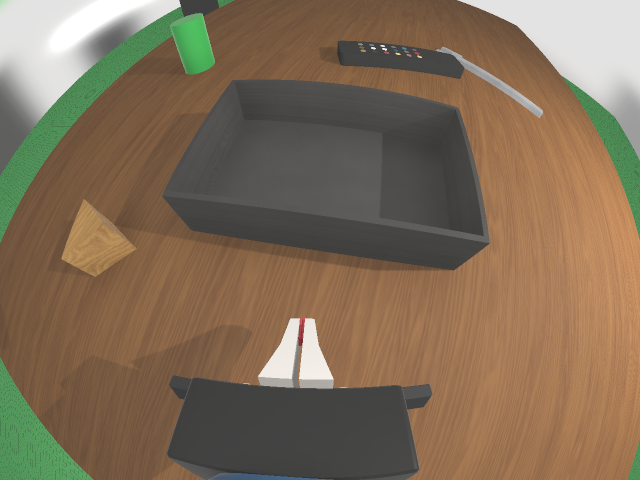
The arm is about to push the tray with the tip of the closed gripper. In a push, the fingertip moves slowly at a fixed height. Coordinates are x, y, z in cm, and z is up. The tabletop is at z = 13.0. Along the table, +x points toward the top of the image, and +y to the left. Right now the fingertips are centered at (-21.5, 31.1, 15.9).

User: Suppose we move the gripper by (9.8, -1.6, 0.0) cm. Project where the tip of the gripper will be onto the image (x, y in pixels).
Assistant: (331, 171)

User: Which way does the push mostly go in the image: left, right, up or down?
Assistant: up

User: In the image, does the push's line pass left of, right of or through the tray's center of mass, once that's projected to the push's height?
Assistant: Through it

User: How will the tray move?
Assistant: It slides along with almost no turn.
